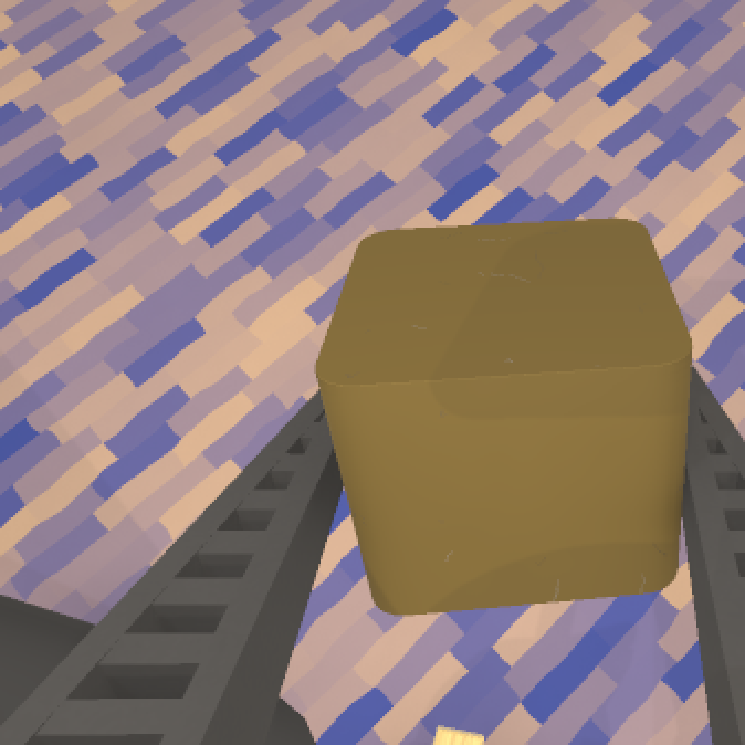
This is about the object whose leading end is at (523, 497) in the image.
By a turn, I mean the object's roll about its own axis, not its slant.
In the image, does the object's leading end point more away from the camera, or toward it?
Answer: away
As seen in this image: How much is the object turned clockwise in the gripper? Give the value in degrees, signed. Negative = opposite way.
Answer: -5
